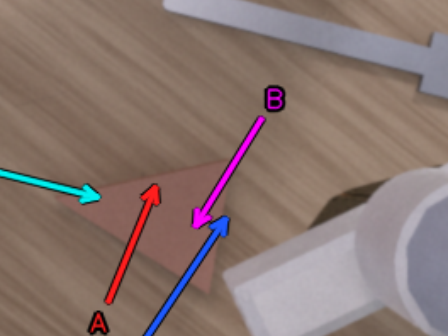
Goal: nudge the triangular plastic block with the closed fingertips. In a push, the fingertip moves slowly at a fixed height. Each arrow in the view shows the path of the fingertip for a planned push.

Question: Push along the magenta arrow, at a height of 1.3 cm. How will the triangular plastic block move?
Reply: It slides, and turns clockwise by about 25° (seen from above).
